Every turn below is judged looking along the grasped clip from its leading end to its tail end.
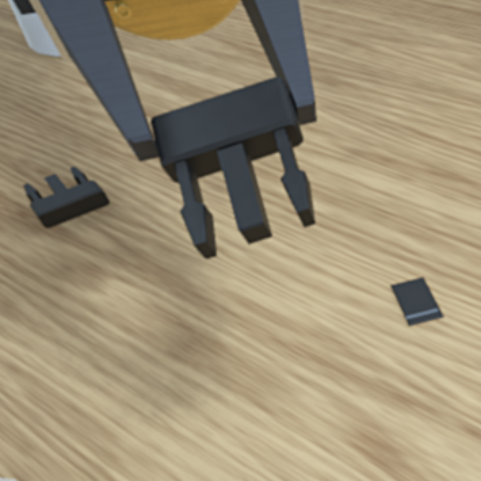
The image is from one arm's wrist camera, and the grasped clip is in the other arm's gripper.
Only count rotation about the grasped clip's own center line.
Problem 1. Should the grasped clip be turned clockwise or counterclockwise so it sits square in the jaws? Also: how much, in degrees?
clockwise, 12 degrees

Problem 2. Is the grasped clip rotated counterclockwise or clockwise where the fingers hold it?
counterclockwise
